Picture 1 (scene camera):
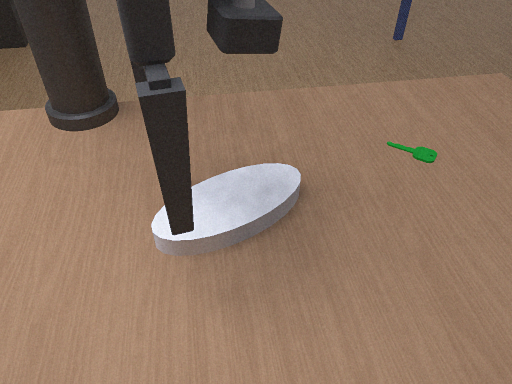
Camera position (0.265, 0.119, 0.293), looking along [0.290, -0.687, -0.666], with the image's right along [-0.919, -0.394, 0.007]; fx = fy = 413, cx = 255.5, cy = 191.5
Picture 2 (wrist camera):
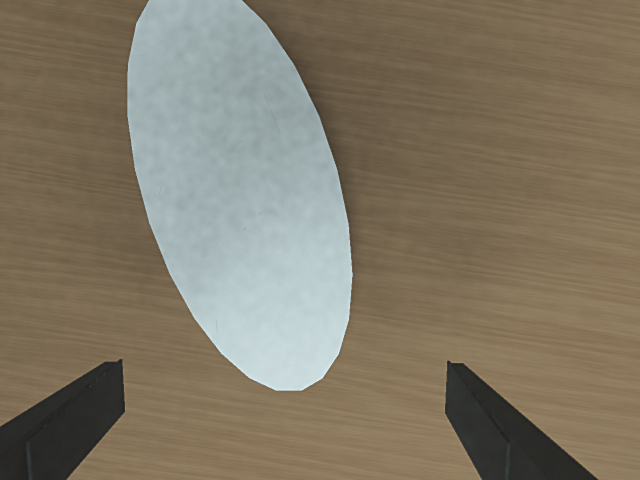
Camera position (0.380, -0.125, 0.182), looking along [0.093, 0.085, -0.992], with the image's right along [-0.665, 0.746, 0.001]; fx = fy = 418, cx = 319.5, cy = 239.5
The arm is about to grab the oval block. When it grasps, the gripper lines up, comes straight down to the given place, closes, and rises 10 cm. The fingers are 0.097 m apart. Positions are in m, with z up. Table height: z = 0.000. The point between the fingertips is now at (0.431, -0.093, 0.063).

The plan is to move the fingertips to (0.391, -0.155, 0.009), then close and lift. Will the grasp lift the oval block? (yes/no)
yes

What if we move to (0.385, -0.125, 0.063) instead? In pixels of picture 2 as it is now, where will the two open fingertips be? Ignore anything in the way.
(135, 199) and (476, 201)

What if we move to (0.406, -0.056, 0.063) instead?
(270, 402) and (589, 404)

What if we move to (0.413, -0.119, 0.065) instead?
(85, 288) and (424, 290)

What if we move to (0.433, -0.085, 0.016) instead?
(187, 347) and (421, 348)
